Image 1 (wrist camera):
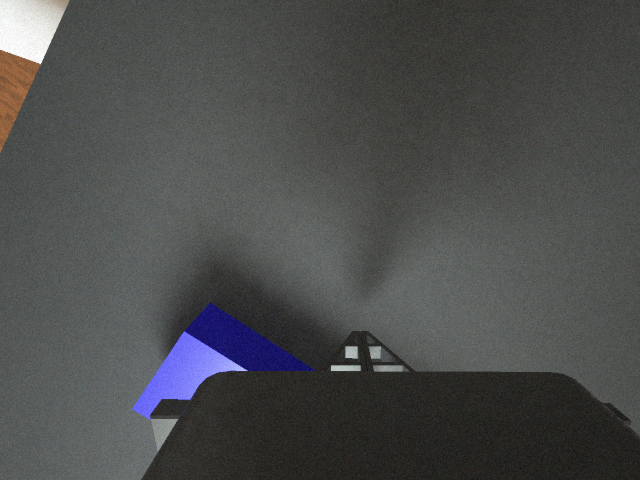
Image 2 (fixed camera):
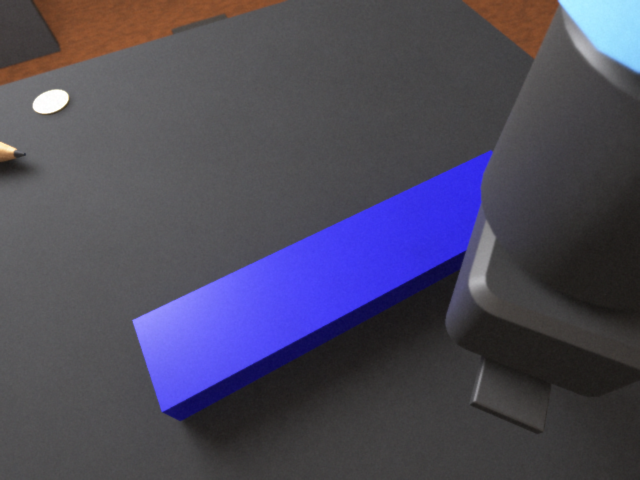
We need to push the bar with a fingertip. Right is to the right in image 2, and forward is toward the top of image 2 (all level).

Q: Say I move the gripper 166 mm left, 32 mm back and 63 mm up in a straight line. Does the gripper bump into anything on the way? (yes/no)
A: no
